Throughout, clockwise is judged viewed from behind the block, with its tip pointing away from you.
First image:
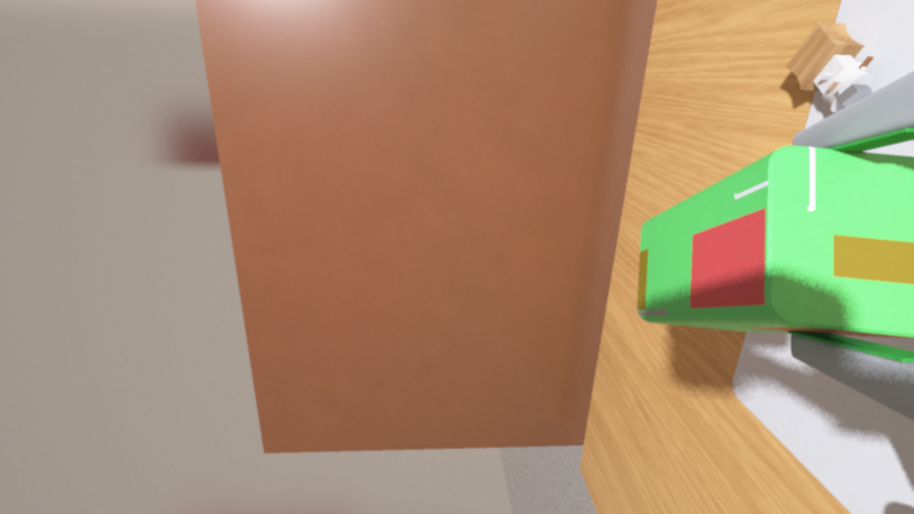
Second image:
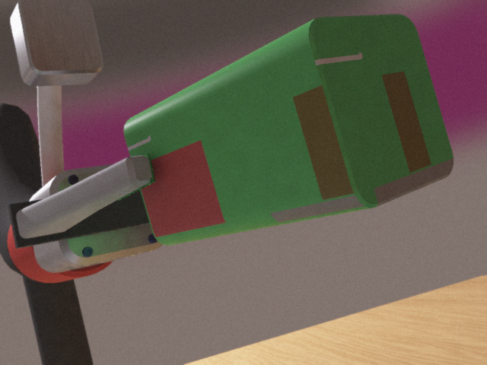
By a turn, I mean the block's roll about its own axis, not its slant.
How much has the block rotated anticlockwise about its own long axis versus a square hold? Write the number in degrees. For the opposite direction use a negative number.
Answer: -6.0
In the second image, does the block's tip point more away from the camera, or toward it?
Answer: Toward
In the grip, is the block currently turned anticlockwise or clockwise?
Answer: Clockwise
